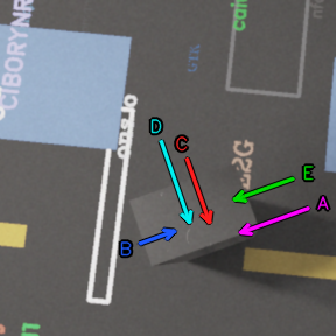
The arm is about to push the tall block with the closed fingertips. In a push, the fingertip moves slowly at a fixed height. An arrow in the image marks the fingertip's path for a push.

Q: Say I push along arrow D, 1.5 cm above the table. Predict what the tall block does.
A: It slides, and turns counterclockwise by about 25° (seen from above).
